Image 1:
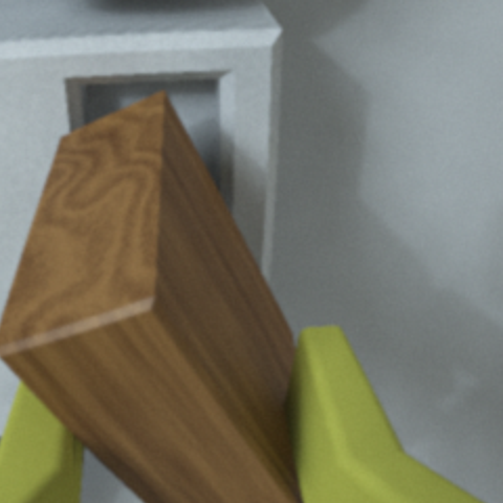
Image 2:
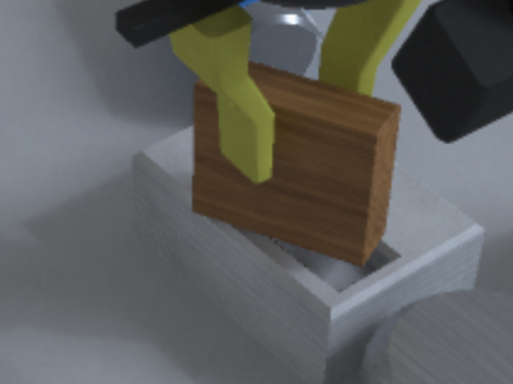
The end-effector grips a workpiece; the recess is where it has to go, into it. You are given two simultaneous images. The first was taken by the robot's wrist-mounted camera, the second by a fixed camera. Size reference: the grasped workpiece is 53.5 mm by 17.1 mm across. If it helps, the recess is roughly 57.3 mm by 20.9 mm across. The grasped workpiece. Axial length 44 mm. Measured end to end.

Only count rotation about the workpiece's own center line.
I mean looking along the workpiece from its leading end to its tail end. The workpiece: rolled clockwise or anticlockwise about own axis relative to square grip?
Clockwise
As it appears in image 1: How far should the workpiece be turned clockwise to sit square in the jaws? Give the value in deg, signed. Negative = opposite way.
28
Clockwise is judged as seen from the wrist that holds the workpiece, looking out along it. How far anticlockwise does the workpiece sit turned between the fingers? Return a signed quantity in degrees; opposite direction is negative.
28
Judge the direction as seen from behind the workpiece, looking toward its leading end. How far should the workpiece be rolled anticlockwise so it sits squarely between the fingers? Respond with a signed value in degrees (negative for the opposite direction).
-28
